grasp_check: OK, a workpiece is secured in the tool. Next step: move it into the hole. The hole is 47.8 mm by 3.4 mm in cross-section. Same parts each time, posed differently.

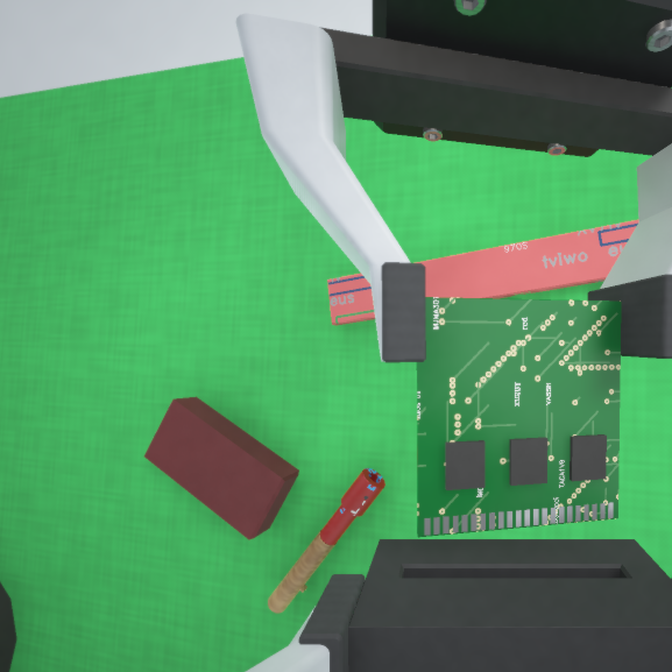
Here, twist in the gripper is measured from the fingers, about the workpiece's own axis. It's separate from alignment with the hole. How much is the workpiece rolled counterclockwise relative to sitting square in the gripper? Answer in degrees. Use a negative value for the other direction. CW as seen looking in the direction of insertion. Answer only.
-2
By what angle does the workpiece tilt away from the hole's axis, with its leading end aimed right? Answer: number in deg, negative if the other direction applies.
0
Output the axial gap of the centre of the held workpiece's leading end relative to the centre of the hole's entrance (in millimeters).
9

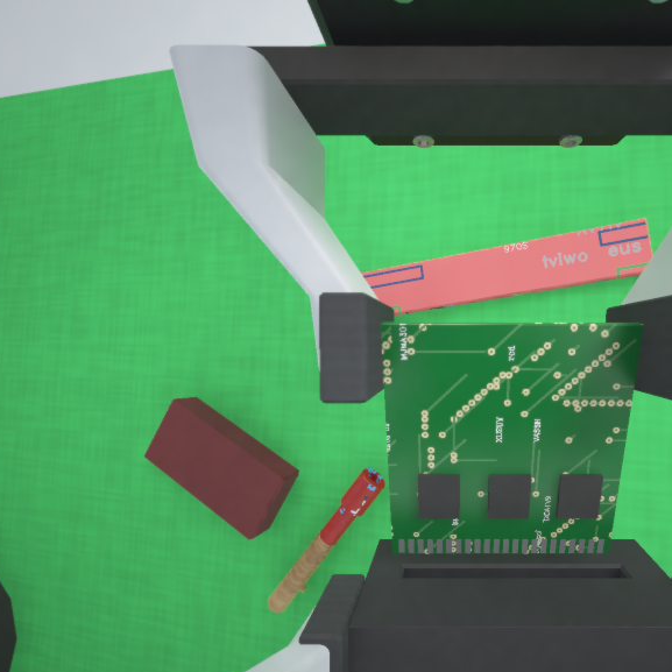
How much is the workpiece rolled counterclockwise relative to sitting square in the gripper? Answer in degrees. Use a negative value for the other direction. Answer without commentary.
0
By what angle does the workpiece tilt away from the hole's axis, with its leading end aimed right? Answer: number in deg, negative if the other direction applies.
-2
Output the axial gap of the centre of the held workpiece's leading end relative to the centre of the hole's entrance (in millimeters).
4

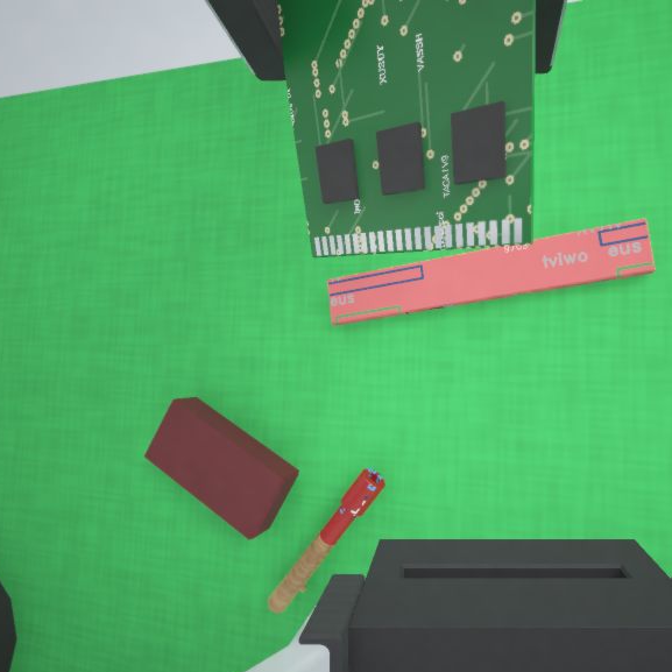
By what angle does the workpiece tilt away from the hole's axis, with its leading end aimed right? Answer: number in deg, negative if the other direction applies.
2
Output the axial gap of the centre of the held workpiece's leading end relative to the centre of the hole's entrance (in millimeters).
66

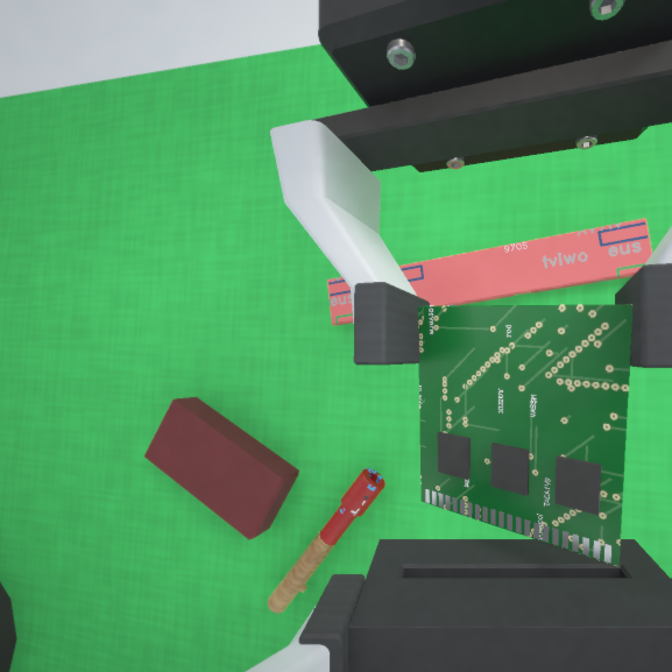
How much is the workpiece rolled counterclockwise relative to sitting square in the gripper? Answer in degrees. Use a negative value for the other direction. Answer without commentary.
-14
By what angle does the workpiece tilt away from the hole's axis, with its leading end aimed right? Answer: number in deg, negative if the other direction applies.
-1
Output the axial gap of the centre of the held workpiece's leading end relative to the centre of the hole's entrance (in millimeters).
7

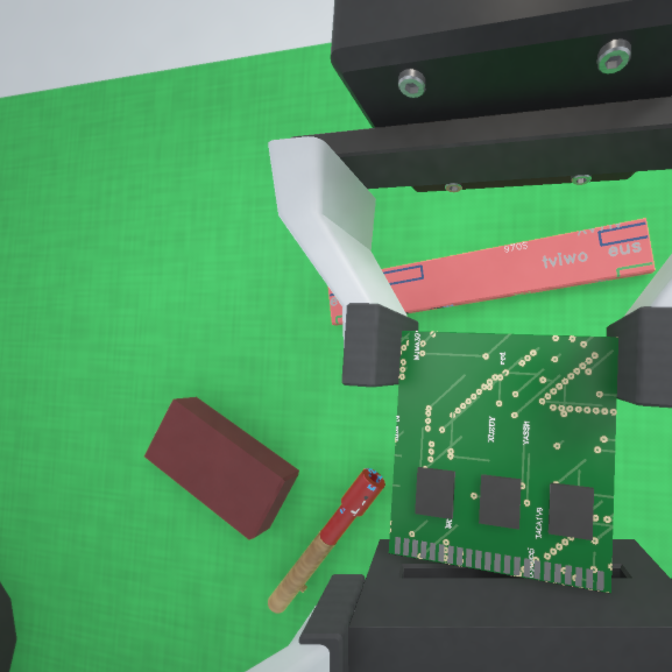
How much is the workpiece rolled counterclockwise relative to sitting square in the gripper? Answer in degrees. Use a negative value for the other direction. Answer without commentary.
0
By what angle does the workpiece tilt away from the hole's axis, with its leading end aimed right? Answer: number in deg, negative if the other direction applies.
-2
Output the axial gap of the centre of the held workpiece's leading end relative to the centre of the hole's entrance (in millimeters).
1

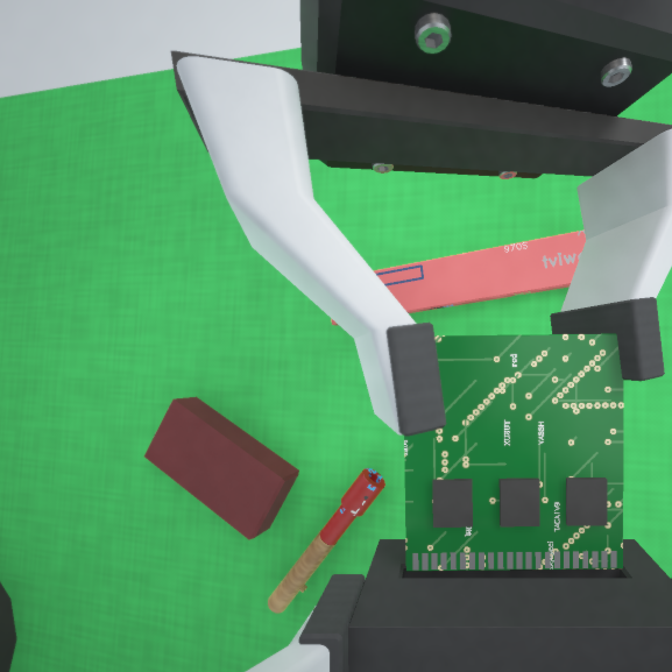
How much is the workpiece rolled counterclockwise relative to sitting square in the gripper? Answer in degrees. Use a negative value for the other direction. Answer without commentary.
-22
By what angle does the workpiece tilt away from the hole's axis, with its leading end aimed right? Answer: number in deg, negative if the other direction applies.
1
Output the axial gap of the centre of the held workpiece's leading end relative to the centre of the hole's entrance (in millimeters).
1

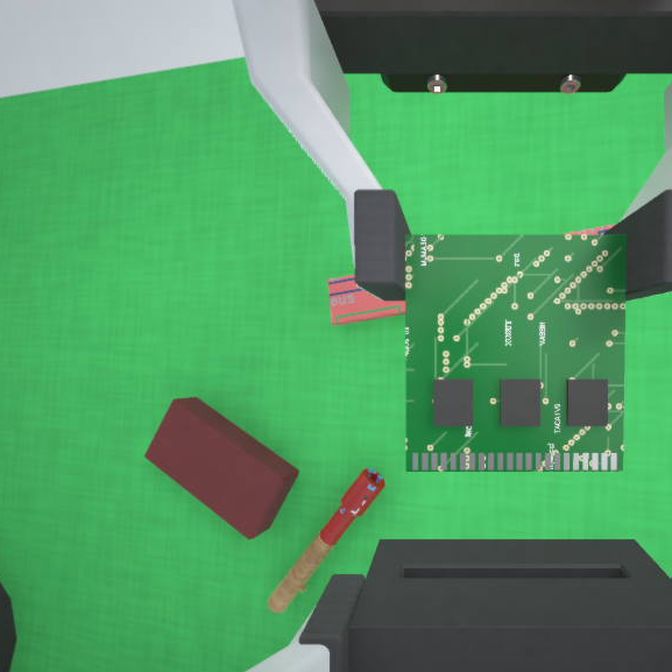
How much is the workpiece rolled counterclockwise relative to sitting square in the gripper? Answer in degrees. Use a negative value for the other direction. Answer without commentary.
0
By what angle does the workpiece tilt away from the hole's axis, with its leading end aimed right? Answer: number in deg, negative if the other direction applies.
0
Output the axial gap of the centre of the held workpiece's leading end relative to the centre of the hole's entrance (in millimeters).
22

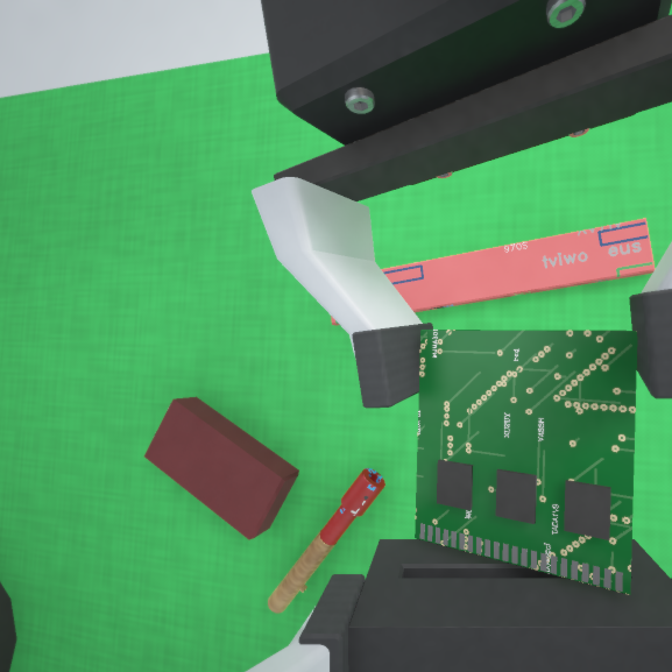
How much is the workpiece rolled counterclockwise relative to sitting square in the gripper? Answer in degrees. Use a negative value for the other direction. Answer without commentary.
1
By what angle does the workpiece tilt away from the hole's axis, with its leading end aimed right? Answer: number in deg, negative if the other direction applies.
-1
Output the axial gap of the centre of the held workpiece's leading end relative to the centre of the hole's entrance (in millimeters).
2
